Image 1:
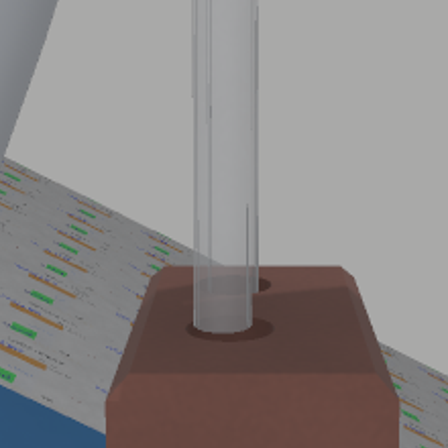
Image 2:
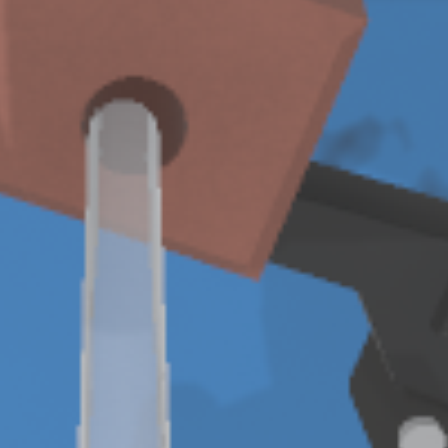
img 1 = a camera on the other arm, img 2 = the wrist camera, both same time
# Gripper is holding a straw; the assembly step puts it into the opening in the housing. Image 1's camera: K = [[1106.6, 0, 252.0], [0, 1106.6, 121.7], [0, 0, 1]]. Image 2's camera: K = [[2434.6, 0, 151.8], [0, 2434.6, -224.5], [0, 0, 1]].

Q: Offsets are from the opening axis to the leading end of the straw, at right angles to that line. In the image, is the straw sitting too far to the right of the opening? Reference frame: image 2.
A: No
